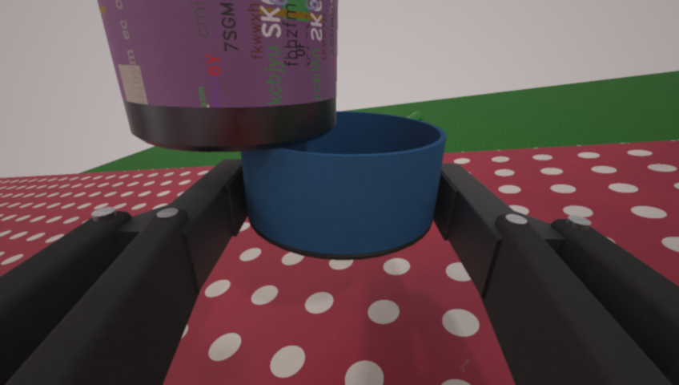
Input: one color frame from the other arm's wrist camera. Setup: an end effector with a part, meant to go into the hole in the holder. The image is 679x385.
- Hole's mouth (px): (342, 127)
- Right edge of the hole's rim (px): (431, 126)
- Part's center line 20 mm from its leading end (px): (235, 62)
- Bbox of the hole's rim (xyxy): [244, 111, 440, 154]
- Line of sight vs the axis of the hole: 78°
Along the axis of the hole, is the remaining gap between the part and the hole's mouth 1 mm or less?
Yes
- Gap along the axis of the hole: 0.1 mm
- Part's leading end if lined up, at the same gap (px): (342, 126)
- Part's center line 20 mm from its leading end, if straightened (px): (235, 62)
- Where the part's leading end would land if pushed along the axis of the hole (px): (242, 127)
